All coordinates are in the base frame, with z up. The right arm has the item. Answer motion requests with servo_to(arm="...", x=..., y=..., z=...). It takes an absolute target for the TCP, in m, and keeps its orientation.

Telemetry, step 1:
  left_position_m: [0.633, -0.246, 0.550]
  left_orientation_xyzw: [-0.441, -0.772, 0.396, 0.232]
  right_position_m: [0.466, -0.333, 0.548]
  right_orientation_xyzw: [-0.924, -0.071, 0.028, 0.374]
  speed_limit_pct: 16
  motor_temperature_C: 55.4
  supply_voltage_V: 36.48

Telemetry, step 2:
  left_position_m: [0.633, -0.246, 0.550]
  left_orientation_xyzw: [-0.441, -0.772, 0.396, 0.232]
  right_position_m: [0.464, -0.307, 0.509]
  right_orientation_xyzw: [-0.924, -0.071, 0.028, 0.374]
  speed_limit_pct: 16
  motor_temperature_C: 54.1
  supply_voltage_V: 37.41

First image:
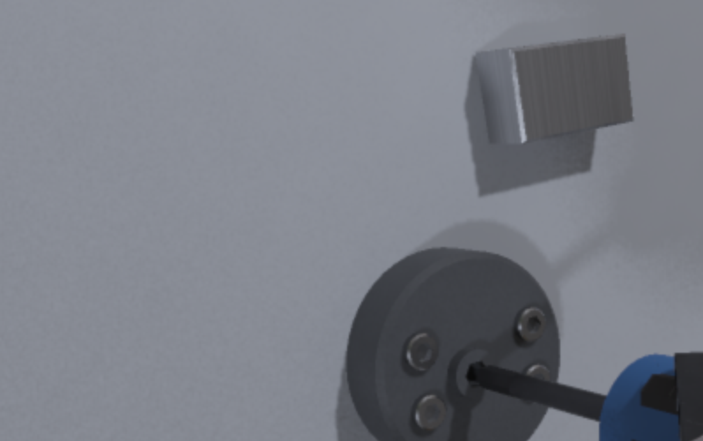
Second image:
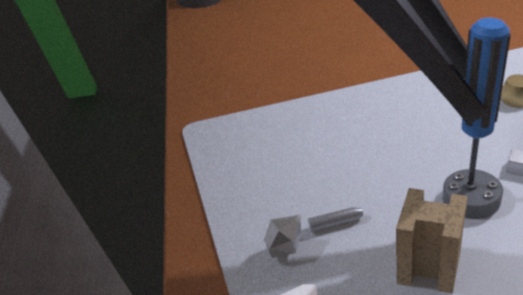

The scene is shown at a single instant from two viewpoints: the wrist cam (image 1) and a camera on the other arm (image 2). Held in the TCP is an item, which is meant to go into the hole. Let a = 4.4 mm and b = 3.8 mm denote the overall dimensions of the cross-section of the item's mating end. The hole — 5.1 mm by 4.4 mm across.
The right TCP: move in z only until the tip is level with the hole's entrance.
servo_to(arm="right", x=0.464, y=-0.307, z=0.507)

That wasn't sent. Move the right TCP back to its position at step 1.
servo_to(arm="right", x=0.466, y=-0.333, z=0.548)
